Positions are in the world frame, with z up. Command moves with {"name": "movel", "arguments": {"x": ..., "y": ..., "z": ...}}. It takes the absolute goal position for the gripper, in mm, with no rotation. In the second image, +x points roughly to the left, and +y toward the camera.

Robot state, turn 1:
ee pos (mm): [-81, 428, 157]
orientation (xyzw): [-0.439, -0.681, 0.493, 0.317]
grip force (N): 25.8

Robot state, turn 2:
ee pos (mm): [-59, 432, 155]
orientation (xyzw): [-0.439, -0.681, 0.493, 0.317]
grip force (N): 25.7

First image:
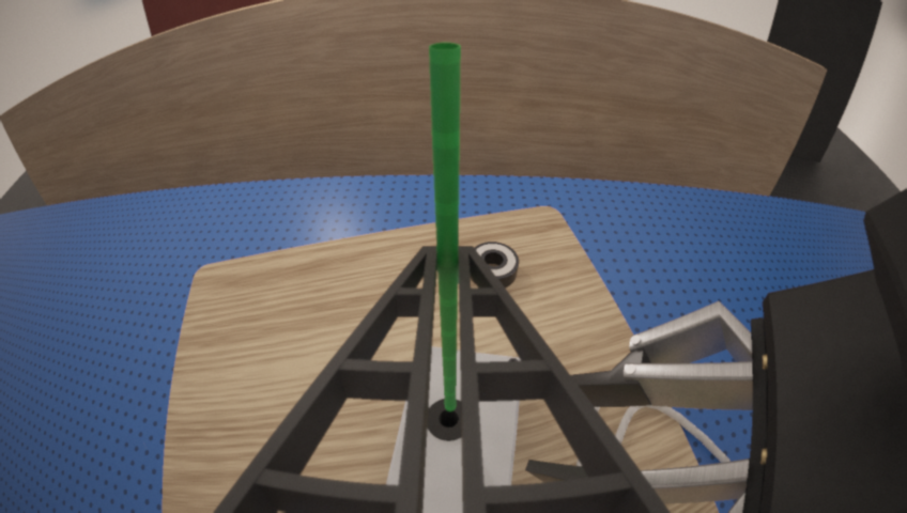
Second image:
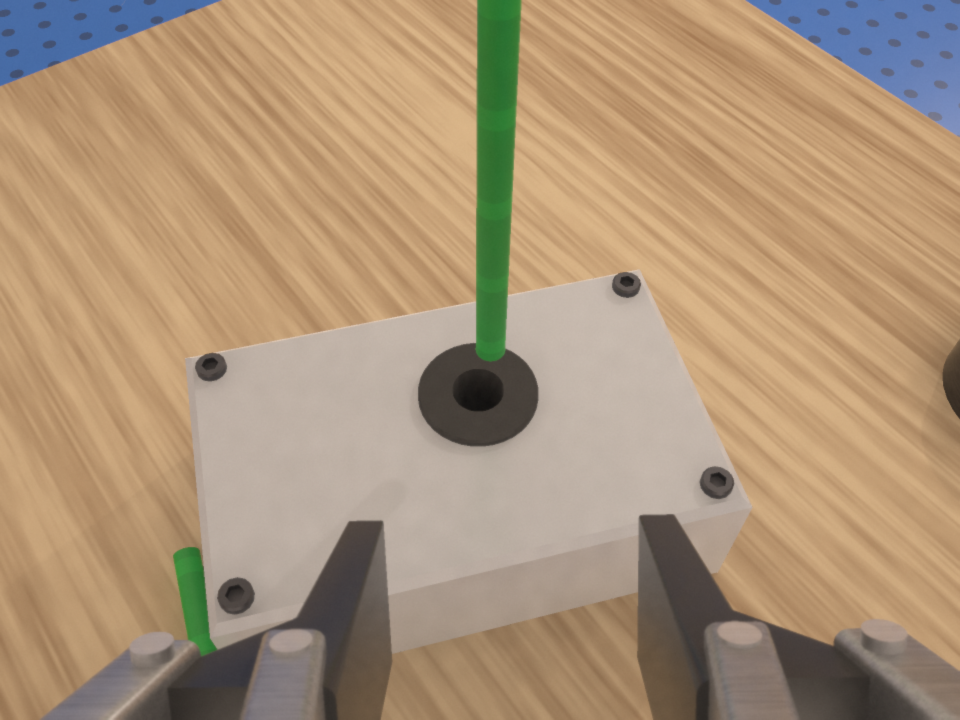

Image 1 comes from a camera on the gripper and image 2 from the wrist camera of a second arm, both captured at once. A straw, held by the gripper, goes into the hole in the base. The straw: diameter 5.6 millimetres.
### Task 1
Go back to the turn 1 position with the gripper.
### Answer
{"name": "movel", "arguments": {"x": -81, "y": 428, "z": 157}}
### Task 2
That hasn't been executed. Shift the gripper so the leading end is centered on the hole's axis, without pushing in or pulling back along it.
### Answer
{"name": "movel", "arguments": {"x": -57, "y": 432, "z": 155}}
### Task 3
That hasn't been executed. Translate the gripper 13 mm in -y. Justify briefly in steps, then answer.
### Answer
Now at [-59, 432, 155]
Move by [0, -13, 0]
x: -59 + 0 = -59
y: 432 - 13 = 419
z: 155 + 0 = 155
Answer: {"name": "movel", "arguments": {"x": -59, "y": 419, "z": 155}}
